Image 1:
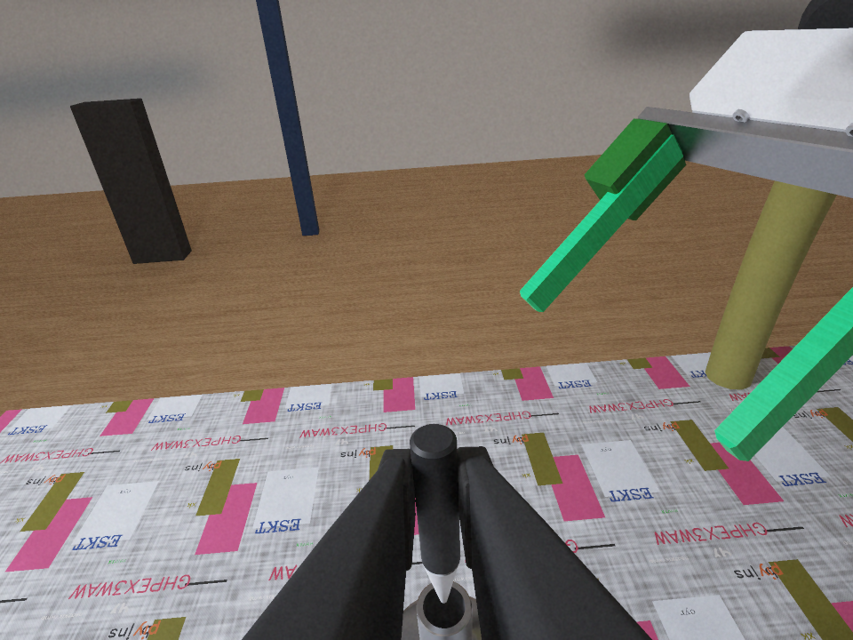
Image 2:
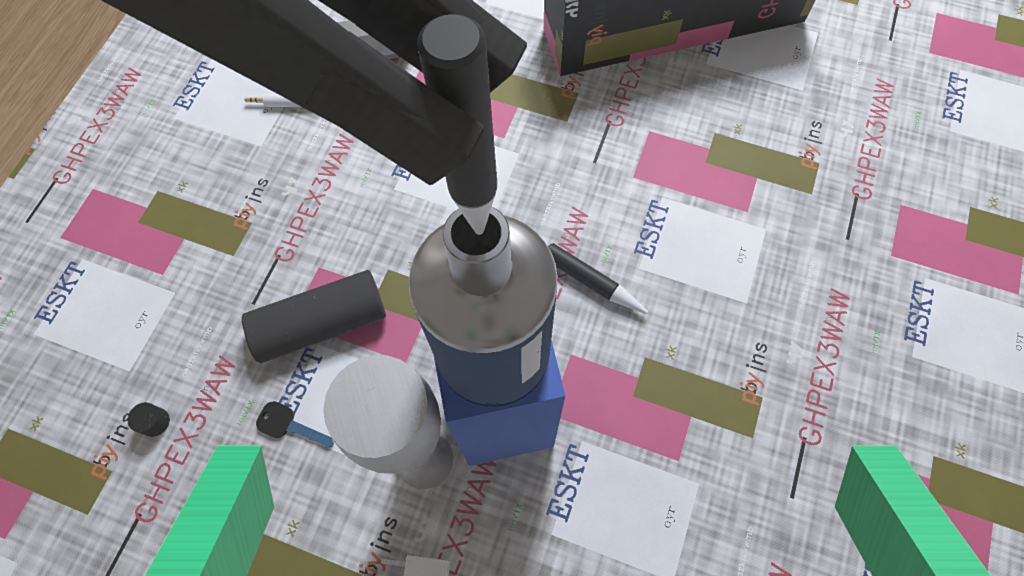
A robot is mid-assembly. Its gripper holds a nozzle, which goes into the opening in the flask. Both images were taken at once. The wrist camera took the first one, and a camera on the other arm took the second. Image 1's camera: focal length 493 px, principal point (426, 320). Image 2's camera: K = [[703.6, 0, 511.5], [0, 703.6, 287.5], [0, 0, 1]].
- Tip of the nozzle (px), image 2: (479, 230)
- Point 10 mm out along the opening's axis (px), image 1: (442, 588)
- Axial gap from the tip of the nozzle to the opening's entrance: 1.8 mm
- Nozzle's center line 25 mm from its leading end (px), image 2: (472, 180)
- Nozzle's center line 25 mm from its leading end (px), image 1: (440, 552)

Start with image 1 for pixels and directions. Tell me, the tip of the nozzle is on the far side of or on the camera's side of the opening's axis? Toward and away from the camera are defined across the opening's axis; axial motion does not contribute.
Far side

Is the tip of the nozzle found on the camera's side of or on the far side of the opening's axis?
Far side
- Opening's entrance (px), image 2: (476, 232)
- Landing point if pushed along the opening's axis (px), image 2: (479, 233)
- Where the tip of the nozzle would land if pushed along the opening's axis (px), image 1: (443, 602)
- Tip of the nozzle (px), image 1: (443, 599)

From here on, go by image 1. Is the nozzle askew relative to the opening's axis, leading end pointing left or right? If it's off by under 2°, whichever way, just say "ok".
ok

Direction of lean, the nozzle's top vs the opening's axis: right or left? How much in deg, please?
0.0°
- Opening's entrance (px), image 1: (444, 606)
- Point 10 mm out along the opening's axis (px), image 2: (473, 214)

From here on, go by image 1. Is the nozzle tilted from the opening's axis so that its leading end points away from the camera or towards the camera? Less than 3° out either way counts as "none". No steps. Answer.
none

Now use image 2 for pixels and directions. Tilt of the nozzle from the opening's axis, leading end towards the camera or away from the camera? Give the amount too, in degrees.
0.2° towards

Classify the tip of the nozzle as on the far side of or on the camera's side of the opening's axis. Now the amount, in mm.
0.6 mm to the camera's side
